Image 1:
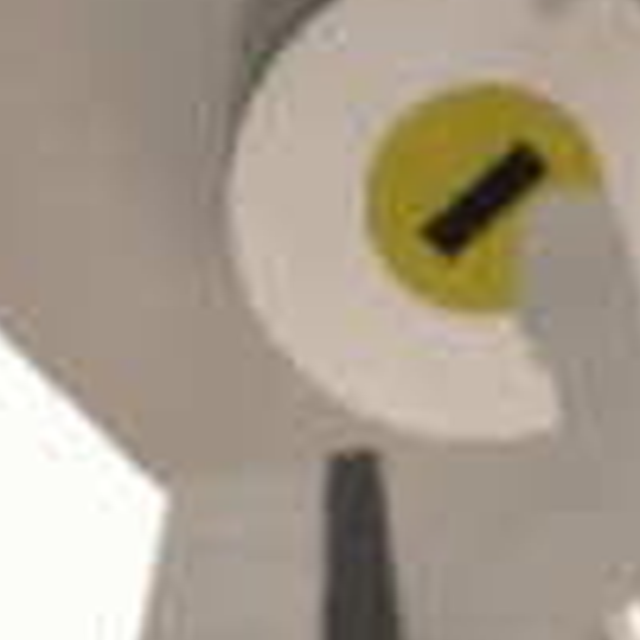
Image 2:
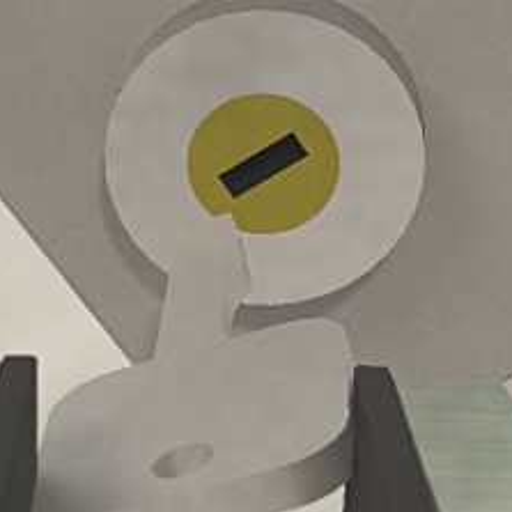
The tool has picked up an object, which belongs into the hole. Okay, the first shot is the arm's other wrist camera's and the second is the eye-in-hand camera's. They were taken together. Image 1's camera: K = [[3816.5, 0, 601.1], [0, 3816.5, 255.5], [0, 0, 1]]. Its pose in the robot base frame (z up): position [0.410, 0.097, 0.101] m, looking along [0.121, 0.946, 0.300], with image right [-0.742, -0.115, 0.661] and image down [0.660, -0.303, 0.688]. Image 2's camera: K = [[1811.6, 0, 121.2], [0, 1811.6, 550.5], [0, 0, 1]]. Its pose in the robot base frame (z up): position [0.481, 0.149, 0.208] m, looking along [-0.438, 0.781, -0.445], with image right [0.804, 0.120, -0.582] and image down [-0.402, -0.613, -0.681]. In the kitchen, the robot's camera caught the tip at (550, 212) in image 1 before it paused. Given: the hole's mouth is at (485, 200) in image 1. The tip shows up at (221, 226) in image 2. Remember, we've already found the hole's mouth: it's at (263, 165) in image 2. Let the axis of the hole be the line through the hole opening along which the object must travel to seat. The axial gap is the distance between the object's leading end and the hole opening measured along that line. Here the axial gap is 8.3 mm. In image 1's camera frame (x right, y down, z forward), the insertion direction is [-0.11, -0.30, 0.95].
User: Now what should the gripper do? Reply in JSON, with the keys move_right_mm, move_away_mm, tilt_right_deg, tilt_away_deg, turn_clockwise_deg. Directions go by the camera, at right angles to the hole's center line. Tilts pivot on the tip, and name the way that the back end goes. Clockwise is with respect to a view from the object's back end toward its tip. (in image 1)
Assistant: {"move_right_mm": -3.0, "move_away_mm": 1.0, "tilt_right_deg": 3, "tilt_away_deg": -7, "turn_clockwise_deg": -16}
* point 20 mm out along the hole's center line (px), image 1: (520, 321)
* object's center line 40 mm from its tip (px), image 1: (634, 612)
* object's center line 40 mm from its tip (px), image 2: (193, 454)
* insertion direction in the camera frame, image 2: [0.12, -0.61, 0.78]
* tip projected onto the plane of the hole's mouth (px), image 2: (229, 180)
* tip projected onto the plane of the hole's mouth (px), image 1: (534, 166)
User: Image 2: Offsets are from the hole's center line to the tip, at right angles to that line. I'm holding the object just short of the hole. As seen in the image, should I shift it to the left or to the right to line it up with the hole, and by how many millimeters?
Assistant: To the right, 2.7 mm
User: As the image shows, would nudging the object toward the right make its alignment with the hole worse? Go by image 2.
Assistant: No
